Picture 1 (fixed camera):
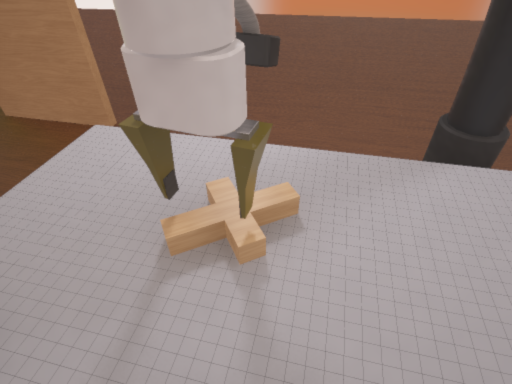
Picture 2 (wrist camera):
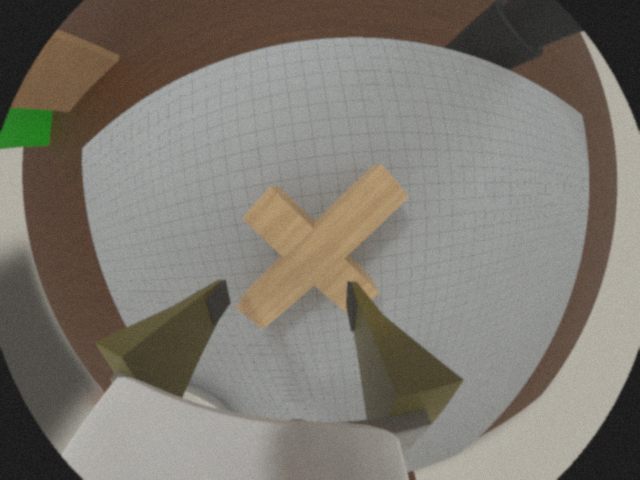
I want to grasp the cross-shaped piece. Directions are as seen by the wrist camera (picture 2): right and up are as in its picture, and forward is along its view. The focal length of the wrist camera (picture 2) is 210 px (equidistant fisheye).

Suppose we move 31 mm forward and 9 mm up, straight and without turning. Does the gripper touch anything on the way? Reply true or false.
true
